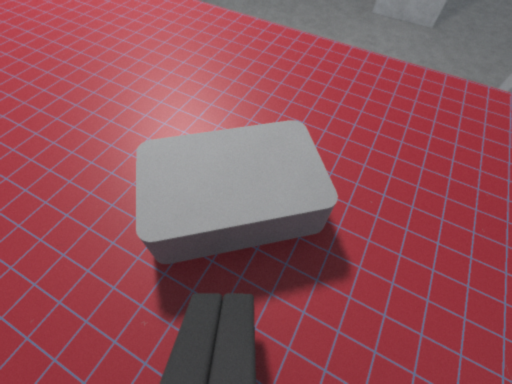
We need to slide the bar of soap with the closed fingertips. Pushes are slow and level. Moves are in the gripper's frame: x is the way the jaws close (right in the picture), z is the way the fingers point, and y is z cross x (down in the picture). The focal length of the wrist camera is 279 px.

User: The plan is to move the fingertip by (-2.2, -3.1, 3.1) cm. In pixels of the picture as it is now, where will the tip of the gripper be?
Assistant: (186, 215)

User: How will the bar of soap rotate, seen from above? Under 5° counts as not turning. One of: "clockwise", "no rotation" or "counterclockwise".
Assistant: clockwise

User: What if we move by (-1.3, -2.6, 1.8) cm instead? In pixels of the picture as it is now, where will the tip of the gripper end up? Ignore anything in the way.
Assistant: (198, 231)

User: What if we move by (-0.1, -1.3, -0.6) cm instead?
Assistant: (219, 286)

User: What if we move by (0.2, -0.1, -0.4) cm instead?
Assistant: (228, 311)

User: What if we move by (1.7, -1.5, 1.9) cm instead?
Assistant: (262, 255)
